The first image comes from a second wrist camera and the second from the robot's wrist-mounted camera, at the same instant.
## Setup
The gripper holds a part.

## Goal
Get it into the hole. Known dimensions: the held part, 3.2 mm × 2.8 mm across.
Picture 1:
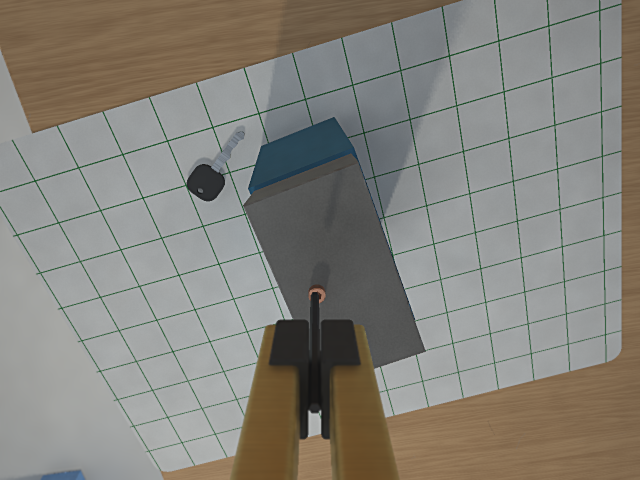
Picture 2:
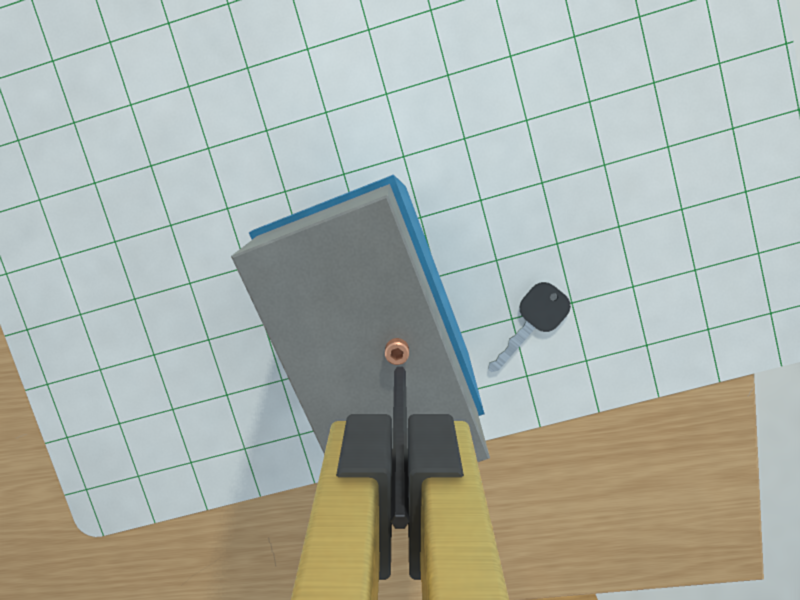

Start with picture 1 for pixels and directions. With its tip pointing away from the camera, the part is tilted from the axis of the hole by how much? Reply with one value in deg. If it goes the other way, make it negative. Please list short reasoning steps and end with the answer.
If it were straight, the part would be seen about 23° from end-on
It's seen about 23° from end-on
Its rear end leans 23 - 23 = 0°
Final answer: 0

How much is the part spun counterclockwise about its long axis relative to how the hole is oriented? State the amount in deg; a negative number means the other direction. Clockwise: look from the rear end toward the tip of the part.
-21

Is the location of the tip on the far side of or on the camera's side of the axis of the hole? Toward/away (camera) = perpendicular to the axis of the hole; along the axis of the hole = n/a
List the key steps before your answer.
Picture 1: tip at (314, 295), hole at (316, 296)
Picture 2: tip at (399, 370), hole at (396, 354)
Let g be the gap along the axis, d the offset away from picture 1's camera, and s the offset to the right in picture 1
s ≈ -0.8 mm
In picture 1 it looks -0.3 mm out along the axis: 0.4 g + 0.92 d + 0.01 s = -0.3
In picture 2 it looks 4.5 mm out along the axis: 0.36 g - 0.93 d + 0.02 s = 4.5
Solving: g = 5.5 mm, d = -2.7 mm
Final answer: Camera's side

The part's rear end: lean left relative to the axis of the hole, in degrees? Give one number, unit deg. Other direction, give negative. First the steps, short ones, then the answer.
Tip at (314, 295)
50 mm back along its center line: (314, 368)
If it were straight, that would be at (314, 368)
The difference has a component of 0.0 px left
At about 3.67 px/mm, that's 0.0 / 3.67 = 0.0 mm
Its rear end leans asin(0.0 / 50) = 0° that way
Final answer: 0

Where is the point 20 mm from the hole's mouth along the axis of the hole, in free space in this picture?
(317, 318)

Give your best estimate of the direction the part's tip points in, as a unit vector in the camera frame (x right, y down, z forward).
[0.00, -0.27, 0.96]

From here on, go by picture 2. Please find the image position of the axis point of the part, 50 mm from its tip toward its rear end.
(399, 468)

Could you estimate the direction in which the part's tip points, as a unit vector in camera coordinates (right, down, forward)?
[0.00, -0.27, 0.96]

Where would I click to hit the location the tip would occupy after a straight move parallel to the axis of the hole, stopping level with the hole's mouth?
(399, 363)

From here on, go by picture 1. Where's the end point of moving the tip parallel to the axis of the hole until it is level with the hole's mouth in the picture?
(314, 289)

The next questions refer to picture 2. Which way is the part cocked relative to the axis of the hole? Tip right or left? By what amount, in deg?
0°
